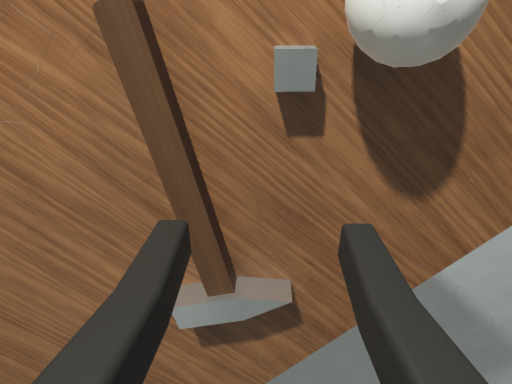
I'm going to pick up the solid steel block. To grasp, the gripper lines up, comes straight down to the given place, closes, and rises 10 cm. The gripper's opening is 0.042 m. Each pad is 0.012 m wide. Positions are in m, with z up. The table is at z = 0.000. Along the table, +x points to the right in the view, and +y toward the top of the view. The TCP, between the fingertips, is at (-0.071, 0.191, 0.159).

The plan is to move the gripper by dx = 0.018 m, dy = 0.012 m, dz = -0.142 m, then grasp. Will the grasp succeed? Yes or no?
Yes
